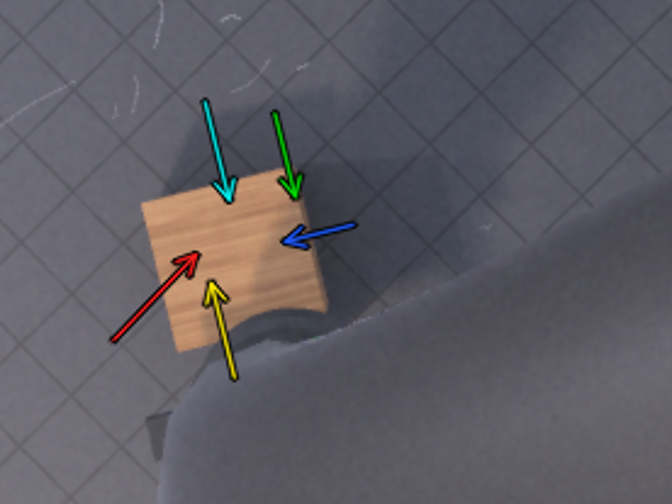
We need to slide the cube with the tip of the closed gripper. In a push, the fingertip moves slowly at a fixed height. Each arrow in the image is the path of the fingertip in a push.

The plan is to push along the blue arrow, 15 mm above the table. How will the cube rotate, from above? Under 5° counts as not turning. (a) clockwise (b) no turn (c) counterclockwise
b
